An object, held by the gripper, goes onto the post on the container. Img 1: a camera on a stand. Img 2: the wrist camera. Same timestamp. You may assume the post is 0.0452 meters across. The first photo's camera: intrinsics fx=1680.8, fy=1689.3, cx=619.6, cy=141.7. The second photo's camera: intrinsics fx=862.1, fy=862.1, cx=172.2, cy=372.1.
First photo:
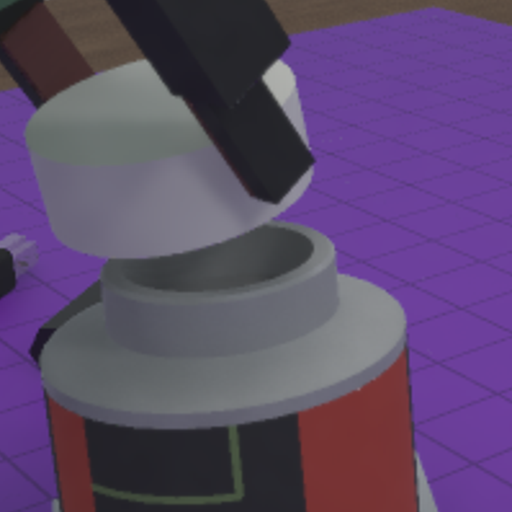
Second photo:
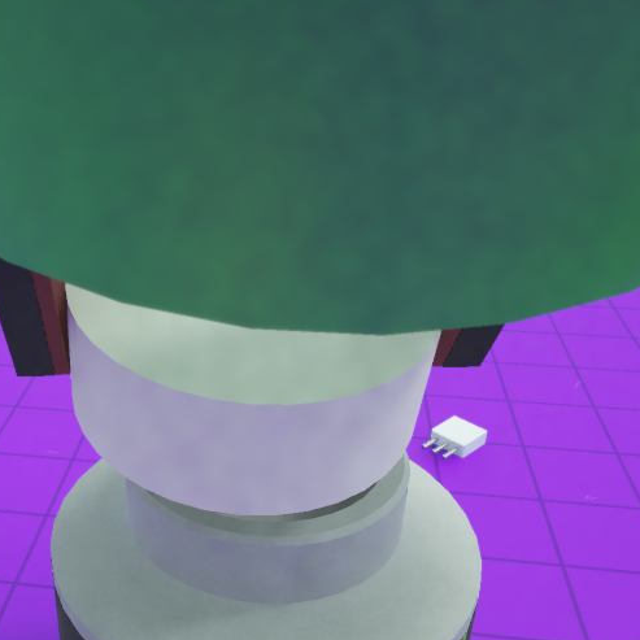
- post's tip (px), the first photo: (218, 256)
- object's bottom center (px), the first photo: (184, 192)
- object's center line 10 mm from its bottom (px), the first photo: (172, 146)
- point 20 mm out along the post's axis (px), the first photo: (208, 158)
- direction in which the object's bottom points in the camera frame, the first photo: [0.11, 0.89, 0.44]
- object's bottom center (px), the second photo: (242, 387)
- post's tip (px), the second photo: (265, 447)
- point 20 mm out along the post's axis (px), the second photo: (270, 335)
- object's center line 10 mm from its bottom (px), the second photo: (248, 333)
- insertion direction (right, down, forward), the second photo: [0.01, 0.87, 0.49]
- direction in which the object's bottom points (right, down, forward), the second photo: [-0.03, 0.77, 0.64]
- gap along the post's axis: 13.2 mm
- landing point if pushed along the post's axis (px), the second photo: (240, 460)
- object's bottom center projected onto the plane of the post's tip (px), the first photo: (191, 256)

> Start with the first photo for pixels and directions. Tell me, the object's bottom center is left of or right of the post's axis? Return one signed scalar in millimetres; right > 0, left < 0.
-5.2

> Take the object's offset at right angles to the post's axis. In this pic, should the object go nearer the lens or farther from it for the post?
Nearer

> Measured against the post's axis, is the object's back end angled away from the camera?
no

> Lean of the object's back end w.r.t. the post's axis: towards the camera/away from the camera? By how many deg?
8 degrees towards

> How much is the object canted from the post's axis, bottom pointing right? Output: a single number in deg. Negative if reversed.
7

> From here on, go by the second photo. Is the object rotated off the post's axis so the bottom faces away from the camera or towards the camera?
away
